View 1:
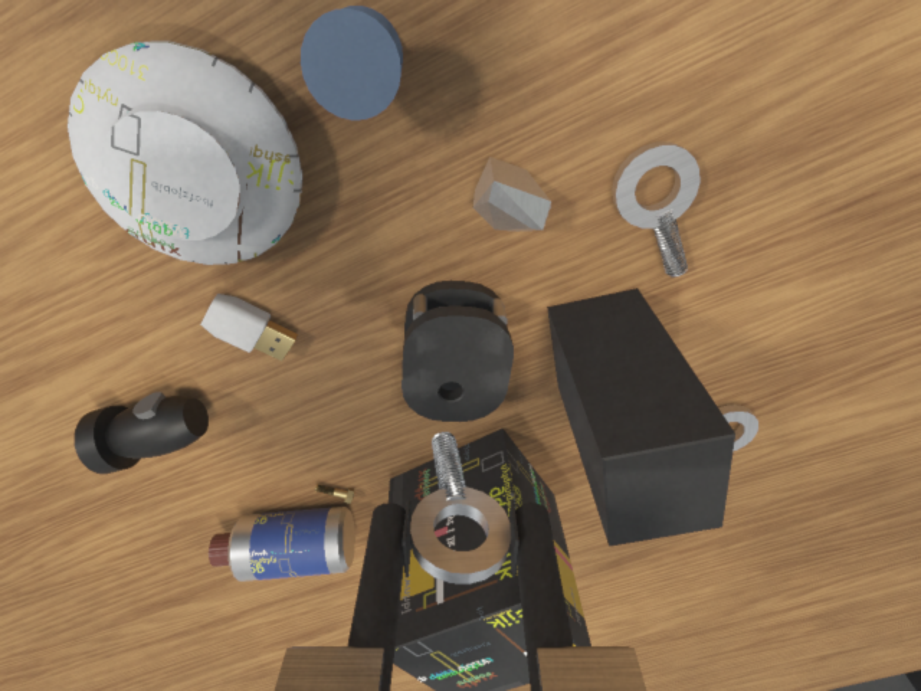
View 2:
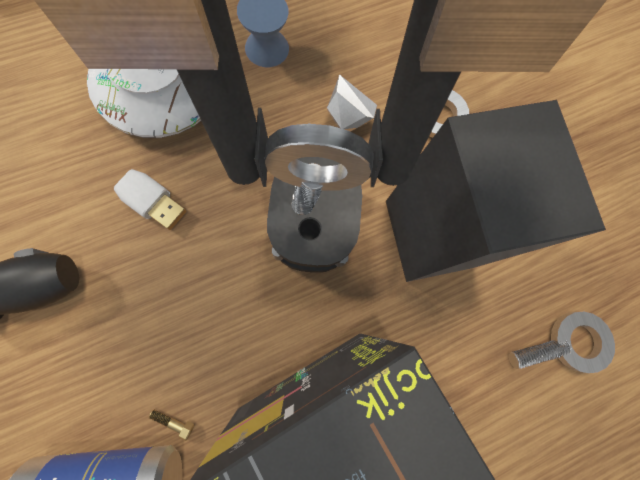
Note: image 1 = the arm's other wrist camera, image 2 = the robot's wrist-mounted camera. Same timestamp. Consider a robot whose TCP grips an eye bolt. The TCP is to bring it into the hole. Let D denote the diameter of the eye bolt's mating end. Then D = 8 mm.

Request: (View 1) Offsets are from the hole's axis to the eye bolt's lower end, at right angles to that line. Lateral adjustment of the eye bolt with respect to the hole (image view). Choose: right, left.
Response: Right

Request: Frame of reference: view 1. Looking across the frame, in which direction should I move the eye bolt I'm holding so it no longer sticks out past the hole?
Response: To the right.

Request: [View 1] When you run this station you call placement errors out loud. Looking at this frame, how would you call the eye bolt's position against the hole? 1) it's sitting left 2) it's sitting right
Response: 1

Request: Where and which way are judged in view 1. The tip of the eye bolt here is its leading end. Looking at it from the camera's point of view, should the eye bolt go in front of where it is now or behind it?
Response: behind

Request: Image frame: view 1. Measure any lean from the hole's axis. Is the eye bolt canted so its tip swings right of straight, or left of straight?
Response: Left

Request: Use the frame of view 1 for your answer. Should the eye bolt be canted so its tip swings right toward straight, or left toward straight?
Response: Right

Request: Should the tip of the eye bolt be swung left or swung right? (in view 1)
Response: It should be swung right.
